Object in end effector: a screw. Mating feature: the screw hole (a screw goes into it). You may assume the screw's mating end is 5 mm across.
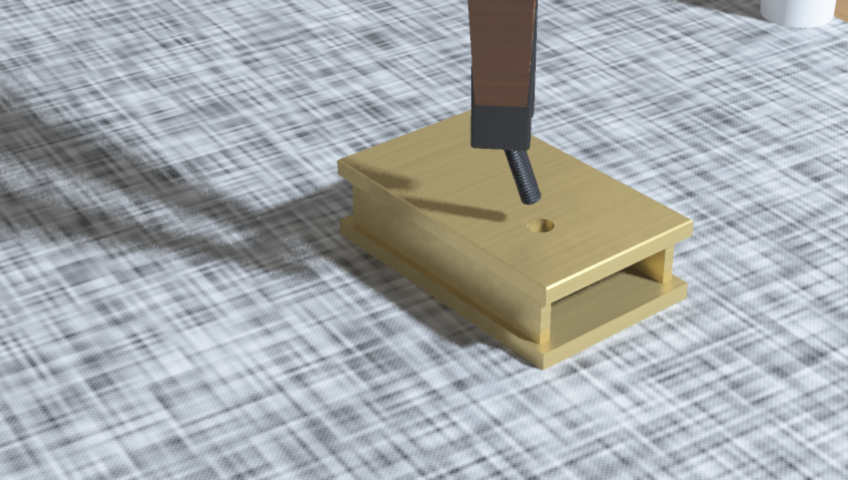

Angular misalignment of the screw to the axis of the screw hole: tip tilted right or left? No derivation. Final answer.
Right

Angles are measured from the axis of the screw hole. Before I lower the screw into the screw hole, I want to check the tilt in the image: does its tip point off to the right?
Yes

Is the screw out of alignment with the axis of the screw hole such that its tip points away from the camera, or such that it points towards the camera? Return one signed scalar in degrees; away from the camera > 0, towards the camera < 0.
6.1

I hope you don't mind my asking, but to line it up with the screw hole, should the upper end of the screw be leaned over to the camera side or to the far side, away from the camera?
Far side

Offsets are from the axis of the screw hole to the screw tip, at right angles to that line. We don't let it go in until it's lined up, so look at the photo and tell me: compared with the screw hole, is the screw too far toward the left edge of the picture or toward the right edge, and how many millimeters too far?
Toward the left edge, 2.3 mm
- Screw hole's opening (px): [540, 225]
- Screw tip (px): [531, 198]
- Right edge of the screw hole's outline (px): [554, 226]
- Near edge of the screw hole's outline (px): [540, 232]
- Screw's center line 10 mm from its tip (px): [519, 164]
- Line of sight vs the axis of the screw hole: 59.3°
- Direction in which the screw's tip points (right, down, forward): [0.30, 0.77, 0.56]
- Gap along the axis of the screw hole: 7.0 mm
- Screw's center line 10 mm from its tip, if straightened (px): [532, 160]
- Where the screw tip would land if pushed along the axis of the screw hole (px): [530, 224]
